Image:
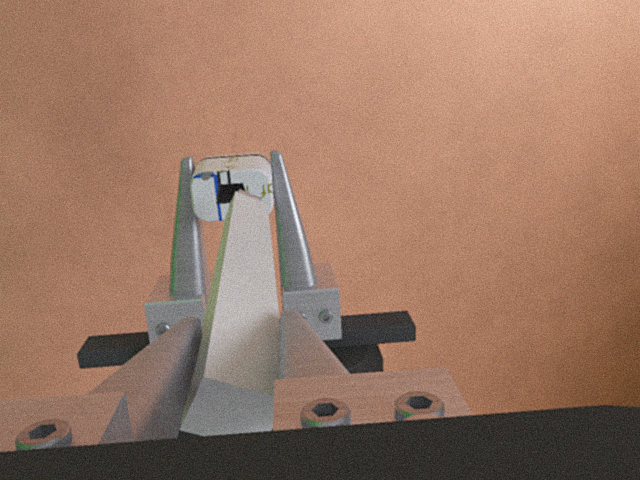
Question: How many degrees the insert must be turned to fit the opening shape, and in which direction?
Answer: 26° counterclockwise

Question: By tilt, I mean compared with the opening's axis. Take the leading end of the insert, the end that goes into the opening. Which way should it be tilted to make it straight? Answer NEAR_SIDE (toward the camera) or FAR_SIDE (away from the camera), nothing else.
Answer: FAR_SIDE

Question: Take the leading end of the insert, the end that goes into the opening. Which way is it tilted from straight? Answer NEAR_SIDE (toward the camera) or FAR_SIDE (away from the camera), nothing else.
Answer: NEAR_SIDE

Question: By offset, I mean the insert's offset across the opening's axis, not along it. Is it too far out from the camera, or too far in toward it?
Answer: Too far in toward the camera, 2.6 mm.

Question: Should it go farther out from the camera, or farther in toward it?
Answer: Farther out from the camera, 2.6 mm.

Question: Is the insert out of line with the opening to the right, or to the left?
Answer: right

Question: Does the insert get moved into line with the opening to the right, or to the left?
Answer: left
